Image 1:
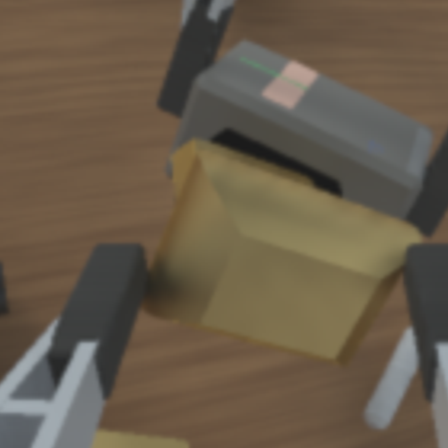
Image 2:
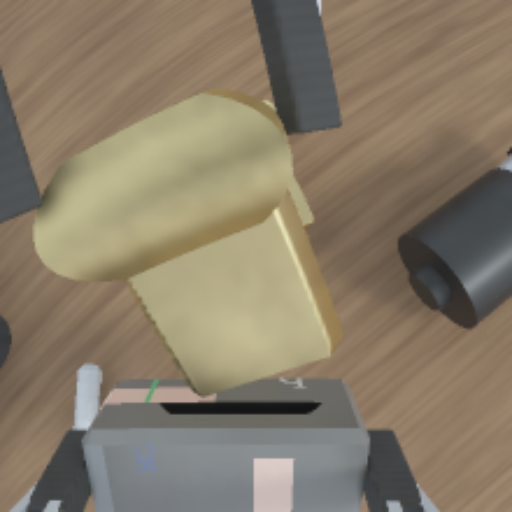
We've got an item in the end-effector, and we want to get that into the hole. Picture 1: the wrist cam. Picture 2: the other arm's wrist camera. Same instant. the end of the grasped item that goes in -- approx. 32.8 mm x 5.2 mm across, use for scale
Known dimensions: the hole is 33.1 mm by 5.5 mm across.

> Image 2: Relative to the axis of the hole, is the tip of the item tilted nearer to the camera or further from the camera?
further

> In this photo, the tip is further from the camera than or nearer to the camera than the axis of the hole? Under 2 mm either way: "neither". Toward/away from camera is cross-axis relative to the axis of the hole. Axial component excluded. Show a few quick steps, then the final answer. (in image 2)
Image 2: tip at (264, 370), hole at (239, 407)
Image 1: tip at (248, 168), hole at (279, 163)
Let g be the gap along the axis, d the offset away from image 2's camera, and s the offset to the right in image 2
s ≈ 4.8 mm
In image 2 it looks 7.1 mm out along the axis: 0.9 g + 0.43 d - 0.01 s = 7.1
In image 1 it looks 4.3 mm out along the axis: 0.49 g + 0.86 d + 0.14 s = 4.3
Solving: g = 8.1 mm, d = -0.4 mm
=> neither

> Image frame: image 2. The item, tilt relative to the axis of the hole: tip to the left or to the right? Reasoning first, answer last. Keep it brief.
Tip at (264, 370)
50 mm back along its center line: (141, 124)
If it were straight, that would be at (265, 98)
The difference has a component of 120.8 px to the left
At about 6.32 px/mm, that's 120.8 / 6.32 = 19.1 mm
Its rear end leans asin(19.1 / 50) = 22° that way, so its tip points to the right
=> right

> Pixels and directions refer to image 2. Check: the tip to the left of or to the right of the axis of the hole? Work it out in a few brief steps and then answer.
Tip at (264, 370), hole at (239, 407)
Gap along the axis ≈ 8.1 mm
Pushed straight in, it lands at (264, 408)
Its miss has a component of 24.5 px to the right
Scale that way ≈ 5.07 px/mm
Offset = 24.5 / 5.07 = 4.8 mm
=> right
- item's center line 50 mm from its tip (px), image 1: (290, 299)
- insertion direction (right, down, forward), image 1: [0.22, -0.55, 0.80]
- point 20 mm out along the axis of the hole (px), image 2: (238, 309)
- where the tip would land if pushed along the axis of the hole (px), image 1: (259, 152)

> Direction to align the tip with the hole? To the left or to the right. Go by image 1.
right

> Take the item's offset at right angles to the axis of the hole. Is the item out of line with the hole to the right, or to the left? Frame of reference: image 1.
left

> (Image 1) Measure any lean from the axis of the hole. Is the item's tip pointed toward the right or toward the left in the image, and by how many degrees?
Toward the left, 25°

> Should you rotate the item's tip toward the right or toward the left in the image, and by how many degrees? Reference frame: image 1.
Toward the right, 25°
